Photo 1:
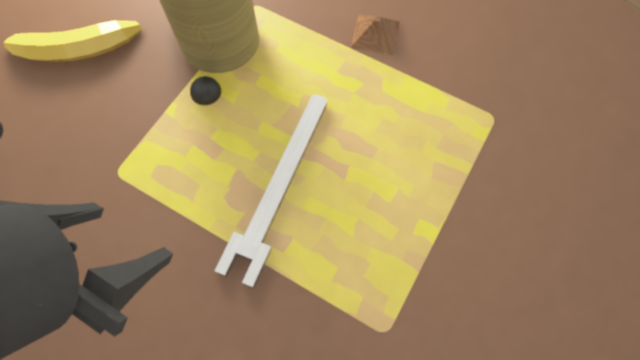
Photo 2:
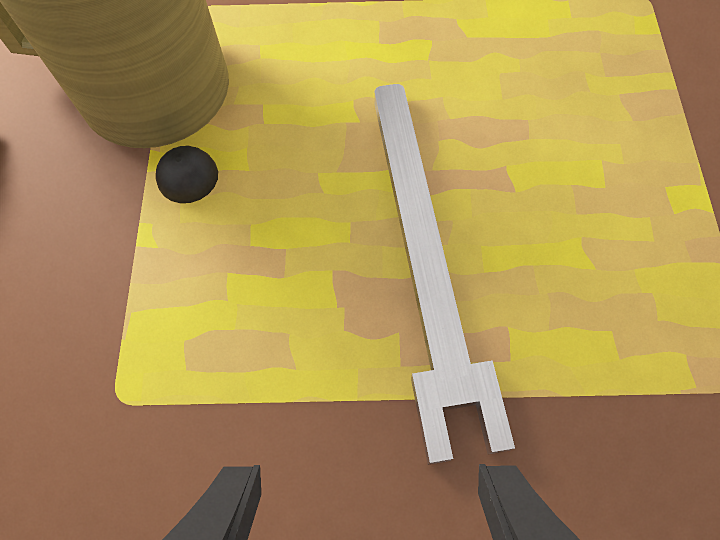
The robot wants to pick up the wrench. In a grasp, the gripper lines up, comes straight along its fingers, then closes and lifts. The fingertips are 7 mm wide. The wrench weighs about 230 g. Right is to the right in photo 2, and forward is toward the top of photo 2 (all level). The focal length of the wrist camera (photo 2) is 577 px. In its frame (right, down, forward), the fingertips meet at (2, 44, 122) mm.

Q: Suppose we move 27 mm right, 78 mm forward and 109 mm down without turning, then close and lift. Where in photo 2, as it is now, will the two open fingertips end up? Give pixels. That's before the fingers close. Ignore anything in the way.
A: (377, 305) and (481, 304)

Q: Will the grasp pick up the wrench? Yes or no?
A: Yes

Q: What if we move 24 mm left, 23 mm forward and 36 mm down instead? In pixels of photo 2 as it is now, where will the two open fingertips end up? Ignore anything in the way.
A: (205, 401) and (365, 400)

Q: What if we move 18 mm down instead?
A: (273, 483) and (465, 483)
